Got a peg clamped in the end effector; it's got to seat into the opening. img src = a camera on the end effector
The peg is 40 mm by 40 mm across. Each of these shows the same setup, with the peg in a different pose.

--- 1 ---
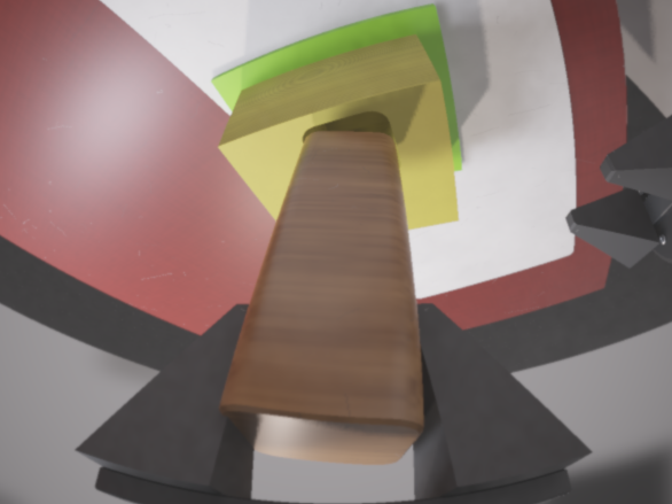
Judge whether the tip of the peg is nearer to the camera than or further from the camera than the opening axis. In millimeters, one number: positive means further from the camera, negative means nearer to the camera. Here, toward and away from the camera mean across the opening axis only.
-1.2
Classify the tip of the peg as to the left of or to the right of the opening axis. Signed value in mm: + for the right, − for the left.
-2.2
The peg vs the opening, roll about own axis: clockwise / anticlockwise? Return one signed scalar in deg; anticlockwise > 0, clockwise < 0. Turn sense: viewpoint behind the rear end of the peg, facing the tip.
-18
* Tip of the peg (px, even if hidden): (349, 171)
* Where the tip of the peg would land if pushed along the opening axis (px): (349, 150)

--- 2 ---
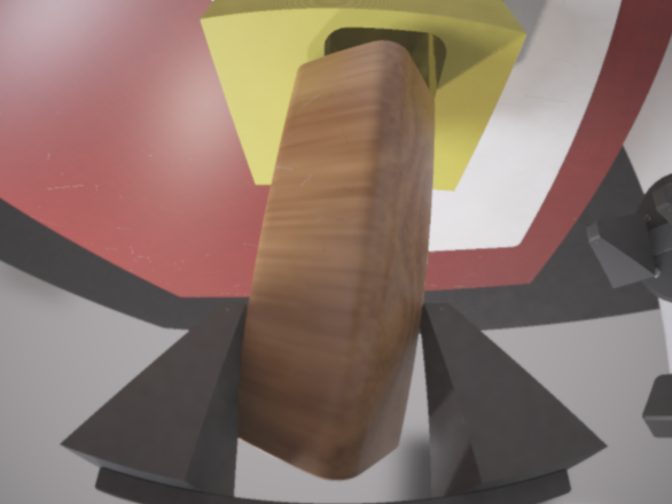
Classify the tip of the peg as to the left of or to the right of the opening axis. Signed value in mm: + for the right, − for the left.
-5.6
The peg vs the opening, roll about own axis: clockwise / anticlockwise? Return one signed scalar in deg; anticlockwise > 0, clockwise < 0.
30
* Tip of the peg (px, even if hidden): (368, 86)
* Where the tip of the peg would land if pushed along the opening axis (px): (367, 76)

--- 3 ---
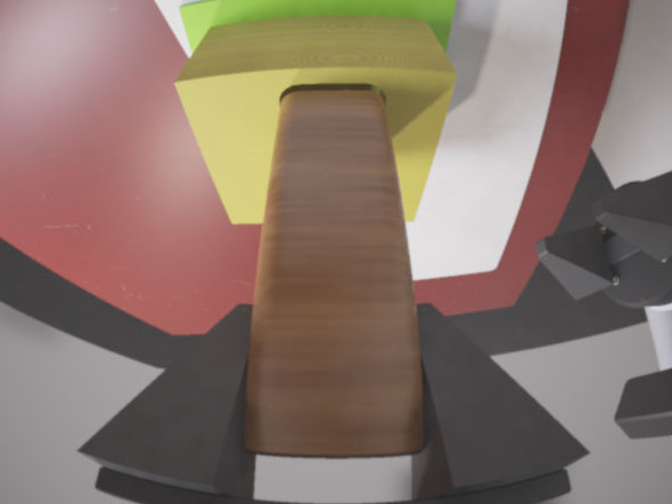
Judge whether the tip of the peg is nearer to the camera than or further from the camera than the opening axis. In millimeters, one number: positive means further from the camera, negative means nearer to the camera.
0.0
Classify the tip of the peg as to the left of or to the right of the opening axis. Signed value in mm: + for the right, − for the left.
0.0
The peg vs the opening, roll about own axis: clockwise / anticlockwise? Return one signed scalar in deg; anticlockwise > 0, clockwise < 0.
0
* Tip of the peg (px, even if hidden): (333, 129)
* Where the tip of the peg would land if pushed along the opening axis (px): (333, 125)

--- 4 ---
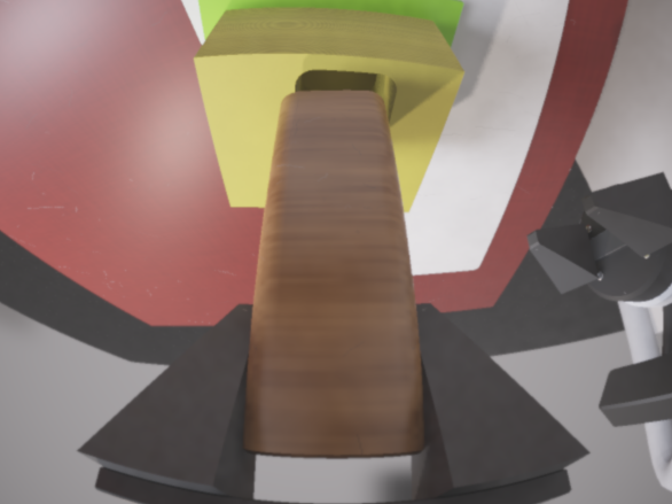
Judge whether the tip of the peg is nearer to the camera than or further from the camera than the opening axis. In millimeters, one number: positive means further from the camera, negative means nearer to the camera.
0.3
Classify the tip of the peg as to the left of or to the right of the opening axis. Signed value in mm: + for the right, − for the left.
-4.7
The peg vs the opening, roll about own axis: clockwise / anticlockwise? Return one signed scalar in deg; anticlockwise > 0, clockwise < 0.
5
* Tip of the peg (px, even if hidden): (333, 129)
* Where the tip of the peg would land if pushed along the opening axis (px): (332, 112)

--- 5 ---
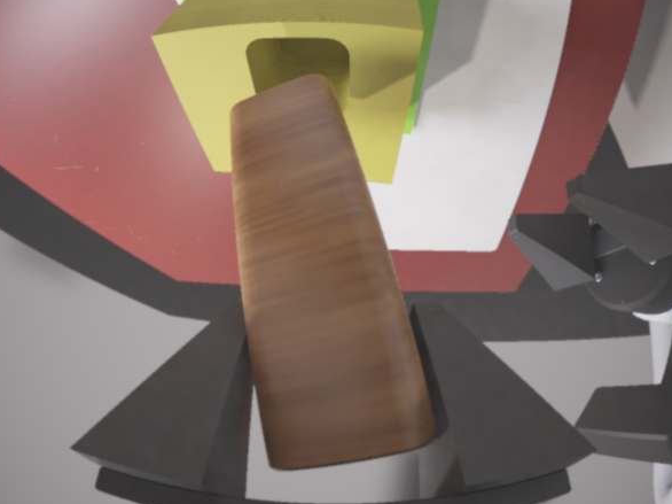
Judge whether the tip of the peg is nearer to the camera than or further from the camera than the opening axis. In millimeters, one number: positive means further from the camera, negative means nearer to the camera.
6.4
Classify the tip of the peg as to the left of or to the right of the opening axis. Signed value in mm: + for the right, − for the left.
1.8
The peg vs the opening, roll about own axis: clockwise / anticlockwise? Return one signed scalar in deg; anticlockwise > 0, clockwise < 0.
13
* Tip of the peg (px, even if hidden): (291, 122)
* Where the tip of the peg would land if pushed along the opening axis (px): (300, 90)

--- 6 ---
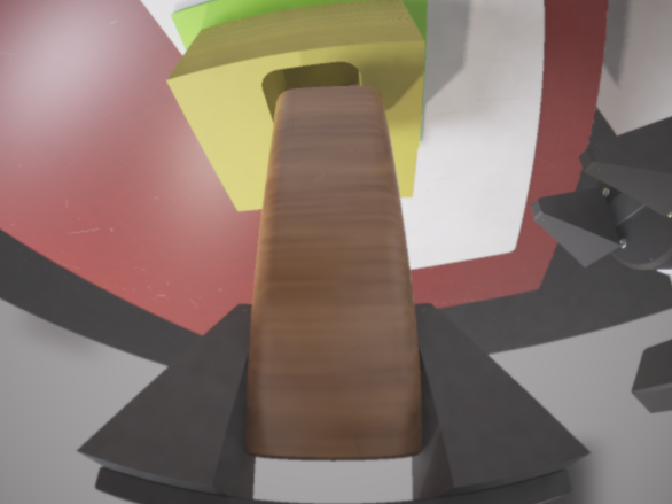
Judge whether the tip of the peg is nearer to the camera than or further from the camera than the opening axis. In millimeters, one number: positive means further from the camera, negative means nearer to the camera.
-1.2
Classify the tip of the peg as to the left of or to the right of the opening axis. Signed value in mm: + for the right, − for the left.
6.7
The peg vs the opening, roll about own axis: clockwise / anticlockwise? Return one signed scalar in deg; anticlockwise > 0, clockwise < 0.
-4
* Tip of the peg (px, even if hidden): (331, 125)
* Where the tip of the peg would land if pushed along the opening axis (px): (330, 103)

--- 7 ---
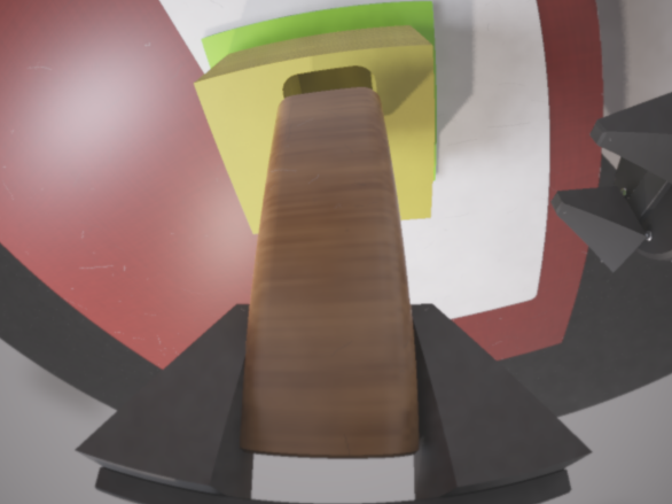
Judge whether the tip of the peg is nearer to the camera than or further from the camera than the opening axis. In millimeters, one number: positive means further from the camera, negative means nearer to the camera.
-0.5
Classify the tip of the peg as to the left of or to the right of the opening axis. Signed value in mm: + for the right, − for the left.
0.7
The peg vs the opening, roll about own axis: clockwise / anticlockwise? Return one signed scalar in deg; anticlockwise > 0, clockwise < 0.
-1
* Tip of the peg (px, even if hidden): (333, 129)
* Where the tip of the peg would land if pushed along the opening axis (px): (334, 110)
